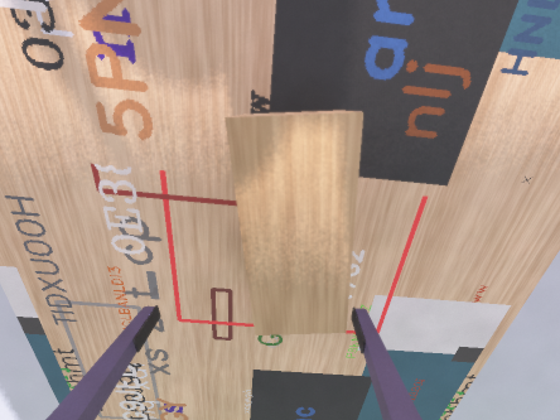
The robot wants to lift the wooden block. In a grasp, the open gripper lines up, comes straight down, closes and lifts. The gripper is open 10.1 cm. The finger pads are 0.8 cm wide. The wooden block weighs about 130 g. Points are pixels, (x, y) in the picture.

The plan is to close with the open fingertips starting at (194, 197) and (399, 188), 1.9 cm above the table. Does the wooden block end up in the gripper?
Yes.
